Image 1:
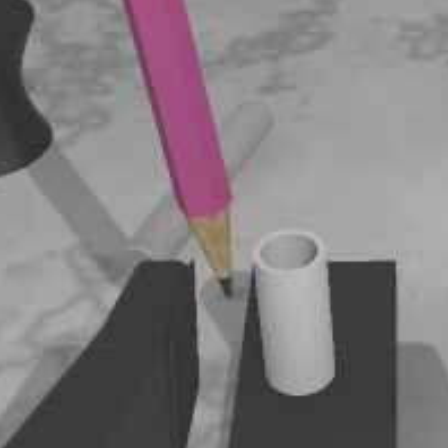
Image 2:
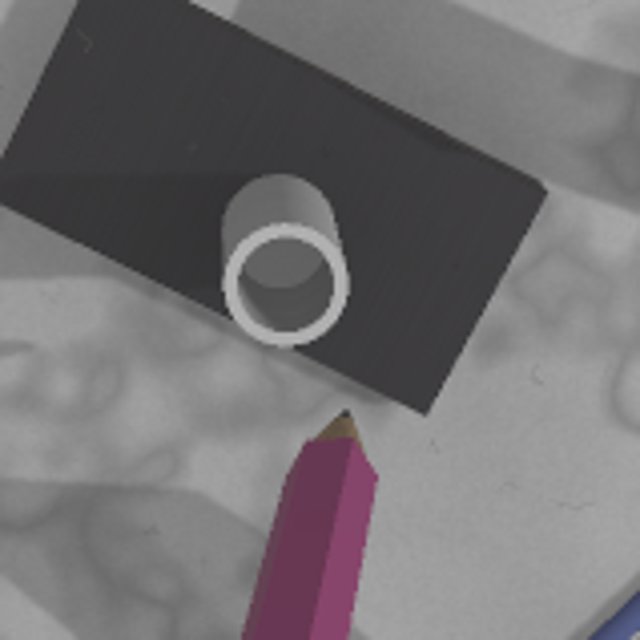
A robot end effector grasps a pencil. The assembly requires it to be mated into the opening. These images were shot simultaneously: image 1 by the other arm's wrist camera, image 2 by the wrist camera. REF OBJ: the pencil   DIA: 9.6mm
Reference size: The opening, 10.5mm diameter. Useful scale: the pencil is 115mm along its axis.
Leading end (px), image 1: (229, 296)
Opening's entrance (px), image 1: (289, 251)
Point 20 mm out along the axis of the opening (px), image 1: (280, 161)
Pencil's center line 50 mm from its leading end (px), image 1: (164, 41)
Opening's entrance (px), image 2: (286, 285)
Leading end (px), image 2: (346, 413)
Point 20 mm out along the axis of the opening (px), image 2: (292, 328)
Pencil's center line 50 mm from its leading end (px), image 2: (304, 594)
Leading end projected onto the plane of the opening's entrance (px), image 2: (346, 413)
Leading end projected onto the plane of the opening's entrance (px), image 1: (229, 297)

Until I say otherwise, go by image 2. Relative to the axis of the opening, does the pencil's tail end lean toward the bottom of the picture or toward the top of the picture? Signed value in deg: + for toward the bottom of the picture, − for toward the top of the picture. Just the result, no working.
4

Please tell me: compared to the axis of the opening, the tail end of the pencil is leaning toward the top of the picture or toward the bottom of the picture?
Down

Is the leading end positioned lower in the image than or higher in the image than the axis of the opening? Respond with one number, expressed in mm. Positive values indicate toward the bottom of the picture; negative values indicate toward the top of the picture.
14

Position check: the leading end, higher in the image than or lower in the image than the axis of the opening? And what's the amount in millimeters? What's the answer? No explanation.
Lower, 14 mm

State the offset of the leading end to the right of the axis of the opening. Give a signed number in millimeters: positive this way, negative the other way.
7

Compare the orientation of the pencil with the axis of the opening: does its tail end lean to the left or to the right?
Left

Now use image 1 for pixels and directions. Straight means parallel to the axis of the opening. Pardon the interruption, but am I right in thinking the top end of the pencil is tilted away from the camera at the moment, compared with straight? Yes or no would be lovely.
Yes
